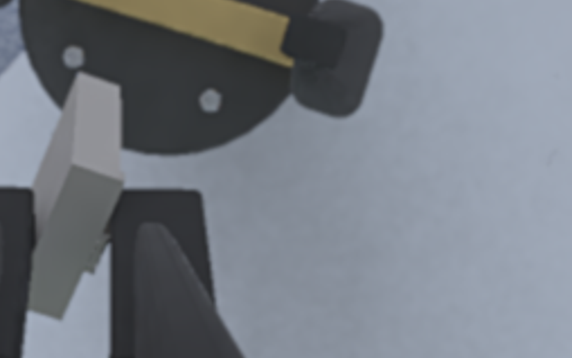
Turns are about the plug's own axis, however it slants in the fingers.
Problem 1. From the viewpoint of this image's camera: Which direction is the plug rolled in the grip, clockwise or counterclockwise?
clockwise

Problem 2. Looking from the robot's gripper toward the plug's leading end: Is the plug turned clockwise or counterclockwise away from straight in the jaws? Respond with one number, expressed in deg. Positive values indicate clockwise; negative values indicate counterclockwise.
21

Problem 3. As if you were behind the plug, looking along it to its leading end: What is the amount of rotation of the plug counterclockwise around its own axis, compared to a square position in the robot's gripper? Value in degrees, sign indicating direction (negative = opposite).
-21

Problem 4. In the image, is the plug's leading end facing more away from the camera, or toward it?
away

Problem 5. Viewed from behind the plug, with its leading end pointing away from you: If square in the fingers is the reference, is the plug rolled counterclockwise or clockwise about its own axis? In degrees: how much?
21 degrees clockwise
